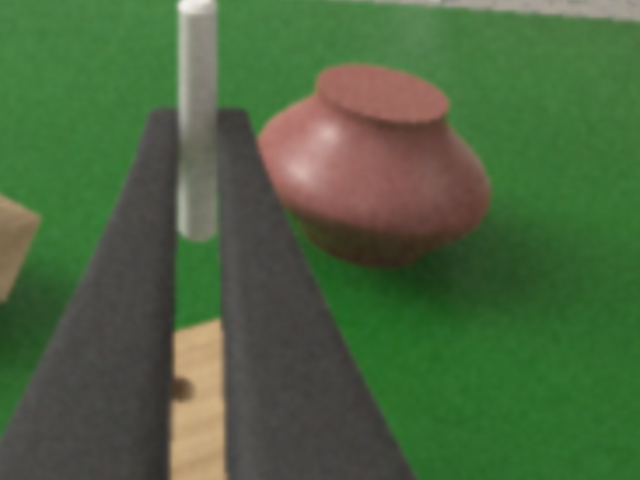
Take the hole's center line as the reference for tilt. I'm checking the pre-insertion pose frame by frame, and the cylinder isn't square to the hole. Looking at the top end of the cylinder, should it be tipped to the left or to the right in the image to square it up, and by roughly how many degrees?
To the right, about 6°
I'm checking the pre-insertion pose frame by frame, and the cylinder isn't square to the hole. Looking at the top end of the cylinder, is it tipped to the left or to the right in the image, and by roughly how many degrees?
To the left, about 6°
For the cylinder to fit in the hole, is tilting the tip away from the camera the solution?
No
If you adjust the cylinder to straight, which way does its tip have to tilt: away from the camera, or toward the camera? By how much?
Toward the camera, 8 degrees
